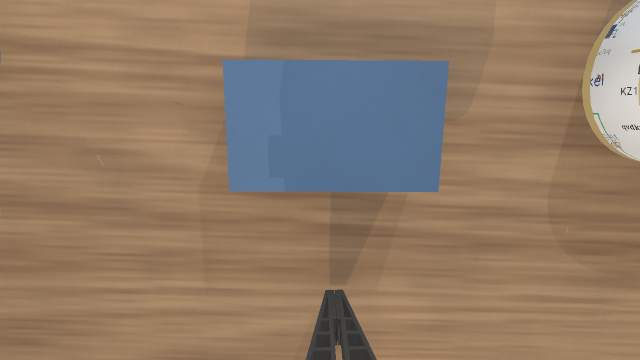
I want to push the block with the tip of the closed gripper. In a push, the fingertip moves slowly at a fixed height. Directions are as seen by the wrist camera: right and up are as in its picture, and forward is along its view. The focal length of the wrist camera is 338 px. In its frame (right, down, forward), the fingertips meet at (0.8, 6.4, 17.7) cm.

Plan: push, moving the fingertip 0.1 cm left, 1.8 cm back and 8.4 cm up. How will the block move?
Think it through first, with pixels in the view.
The push goes from (334, 302) to (334, 138).
In the view, it goes mostly up.
The center of mass is at (333, 126).
The push's line passes through the center of mass.
Pushing up, through the center of mass, slides it with almost no turn.
Answer: It slides along with almost no turn.
